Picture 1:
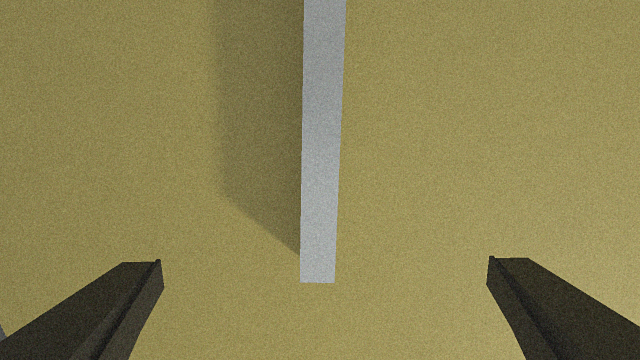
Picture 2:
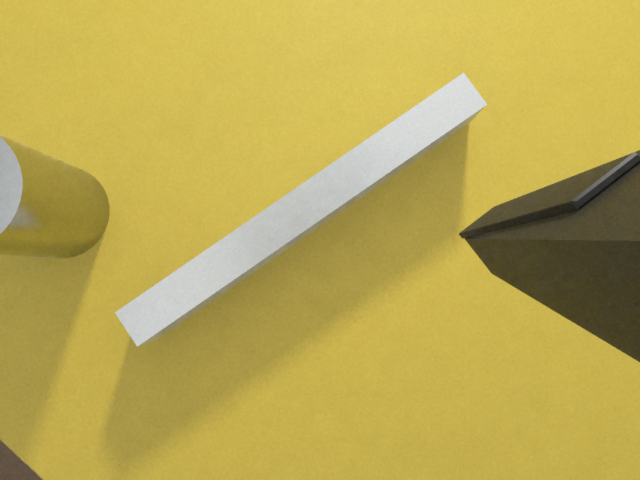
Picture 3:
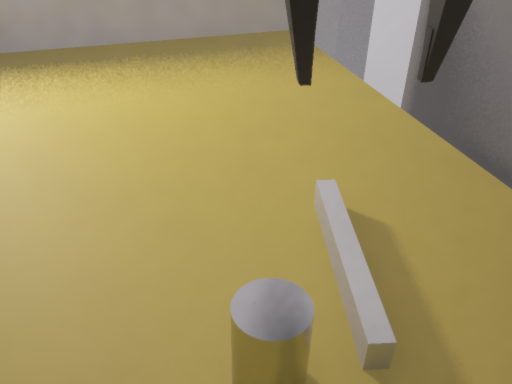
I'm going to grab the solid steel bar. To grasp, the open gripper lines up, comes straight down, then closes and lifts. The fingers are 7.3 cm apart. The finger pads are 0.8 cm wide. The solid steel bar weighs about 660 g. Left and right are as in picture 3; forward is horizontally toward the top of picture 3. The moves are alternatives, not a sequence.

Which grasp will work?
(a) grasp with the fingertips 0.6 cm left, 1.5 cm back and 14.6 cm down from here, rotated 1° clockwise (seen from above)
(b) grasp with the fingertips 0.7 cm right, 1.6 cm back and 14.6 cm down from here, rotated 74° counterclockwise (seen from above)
(a)

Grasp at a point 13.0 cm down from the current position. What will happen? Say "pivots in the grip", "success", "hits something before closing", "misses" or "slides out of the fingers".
success

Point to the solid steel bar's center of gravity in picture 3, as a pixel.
[346, 257]

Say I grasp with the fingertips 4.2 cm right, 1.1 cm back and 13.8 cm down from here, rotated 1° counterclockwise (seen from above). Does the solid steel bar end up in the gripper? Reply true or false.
false

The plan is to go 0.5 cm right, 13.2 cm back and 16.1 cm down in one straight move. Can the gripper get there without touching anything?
No.

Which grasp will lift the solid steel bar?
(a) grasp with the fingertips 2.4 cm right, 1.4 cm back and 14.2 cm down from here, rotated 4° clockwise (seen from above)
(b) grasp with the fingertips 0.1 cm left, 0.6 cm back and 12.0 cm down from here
(a)

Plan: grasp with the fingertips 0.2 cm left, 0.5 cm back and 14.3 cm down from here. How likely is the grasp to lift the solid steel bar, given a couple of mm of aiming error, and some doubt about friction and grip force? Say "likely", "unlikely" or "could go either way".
likely

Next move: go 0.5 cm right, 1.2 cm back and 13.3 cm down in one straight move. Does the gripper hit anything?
No.

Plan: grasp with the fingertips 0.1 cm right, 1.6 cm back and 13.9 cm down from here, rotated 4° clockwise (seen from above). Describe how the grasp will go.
It's held firmly, and lifts cleanly.

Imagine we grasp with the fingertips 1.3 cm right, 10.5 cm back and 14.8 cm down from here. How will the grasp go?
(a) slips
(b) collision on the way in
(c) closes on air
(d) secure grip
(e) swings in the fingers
b

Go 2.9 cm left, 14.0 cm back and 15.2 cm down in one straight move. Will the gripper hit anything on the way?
Yes.
